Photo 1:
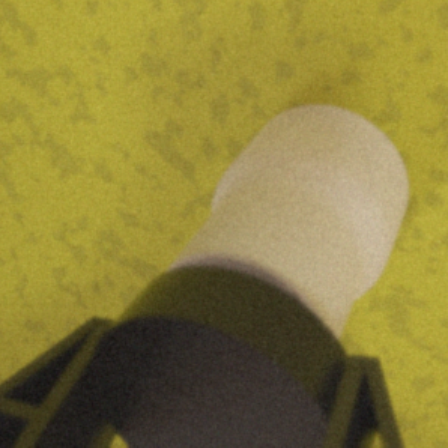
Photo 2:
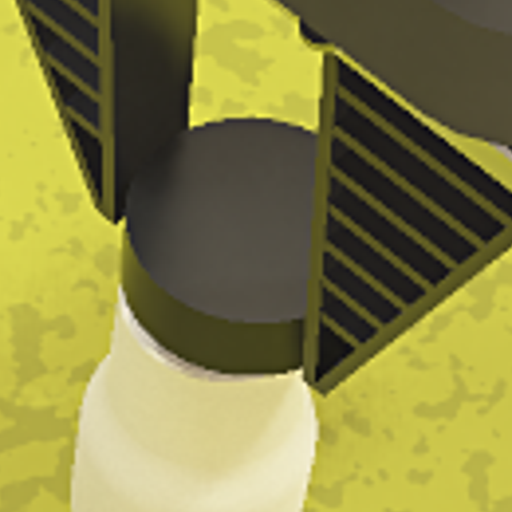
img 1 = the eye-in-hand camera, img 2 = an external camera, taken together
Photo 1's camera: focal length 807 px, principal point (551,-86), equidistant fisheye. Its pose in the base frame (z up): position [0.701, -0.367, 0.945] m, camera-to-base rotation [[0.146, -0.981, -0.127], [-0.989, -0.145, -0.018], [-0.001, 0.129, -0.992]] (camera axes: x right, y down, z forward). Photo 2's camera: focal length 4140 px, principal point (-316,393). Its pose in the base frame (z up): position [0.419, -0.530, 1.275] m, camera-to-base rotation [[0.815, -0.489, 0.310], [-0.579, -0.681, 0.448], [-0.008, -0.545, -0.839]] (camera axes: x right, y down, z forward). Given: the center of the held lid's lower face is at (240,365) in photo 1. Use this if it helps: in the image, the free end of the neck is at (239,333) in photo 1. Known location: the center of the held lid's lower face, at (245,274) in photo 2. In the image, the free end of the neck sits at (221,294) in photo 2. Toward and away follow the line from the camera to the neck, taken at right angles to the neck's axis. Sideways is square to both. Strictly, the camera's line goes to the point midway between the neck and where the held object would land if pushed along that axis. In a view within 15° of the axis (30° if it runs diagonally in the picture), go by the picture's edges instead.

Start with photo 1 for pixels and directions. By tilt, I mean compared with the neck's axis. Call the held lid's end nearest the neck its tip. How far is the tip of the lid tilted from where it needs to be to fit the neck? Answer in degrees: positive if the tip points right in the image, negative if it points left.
+2°
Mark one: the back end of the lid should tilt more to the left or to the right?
right
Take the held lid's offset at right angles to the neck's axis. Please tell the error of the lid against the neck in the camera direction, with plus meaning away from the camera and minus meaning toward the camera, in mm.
-1.6 mm
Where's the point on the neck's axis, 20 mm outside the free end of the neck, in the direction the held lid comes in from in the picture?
(182,432)
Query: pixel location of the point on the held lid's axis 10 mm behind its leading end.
(210,416)
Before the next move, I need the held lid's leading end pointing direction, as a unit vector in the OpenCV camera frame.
[0.03, -0.13, 0.99]
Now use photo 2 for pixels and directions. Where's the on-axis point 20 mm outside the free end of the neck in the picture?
(239,197)
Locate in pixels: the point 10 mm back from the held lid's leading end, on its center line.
(252,224)
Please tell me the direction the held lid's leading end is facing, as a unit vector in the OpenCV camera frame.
[0.03, 0.56, 0.83]
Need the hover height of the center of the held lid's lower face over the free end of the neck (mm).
6.8 mm
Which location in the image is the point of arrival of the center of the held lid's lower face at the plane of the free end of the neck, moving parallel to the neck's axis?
(239,306)
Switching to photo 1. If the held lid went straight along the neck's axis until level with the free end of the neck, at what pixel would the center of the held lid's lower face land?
(257,334)
